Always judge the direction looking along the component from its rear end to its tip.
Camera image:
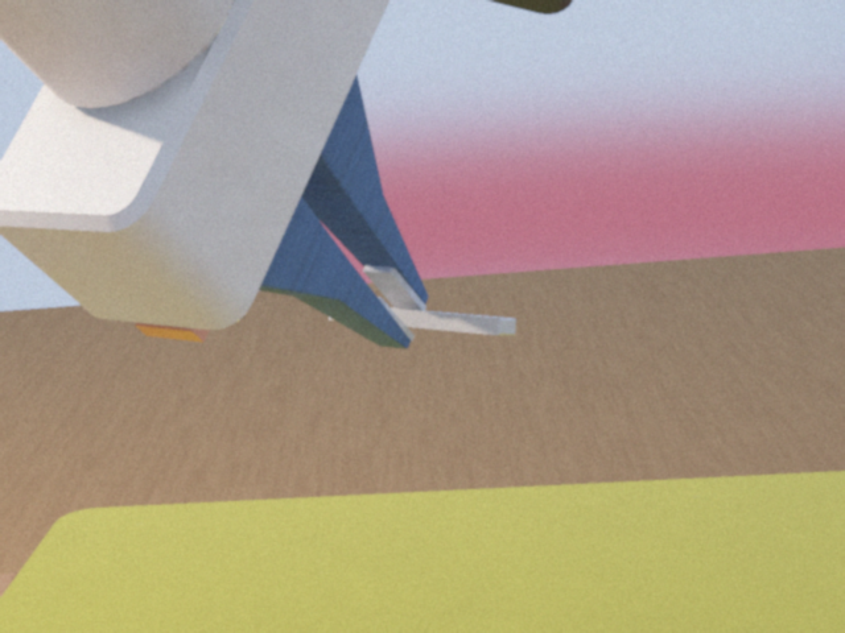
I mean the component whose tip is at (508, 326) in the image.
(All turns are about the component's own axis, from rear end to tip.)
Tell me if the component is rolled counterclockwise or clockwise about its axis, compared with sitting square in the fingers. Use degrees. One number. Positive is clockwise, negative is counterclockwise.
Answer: 31

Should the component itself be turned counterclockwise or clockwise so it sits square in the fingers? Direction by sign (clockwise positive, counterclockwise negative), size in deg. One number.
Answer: -31
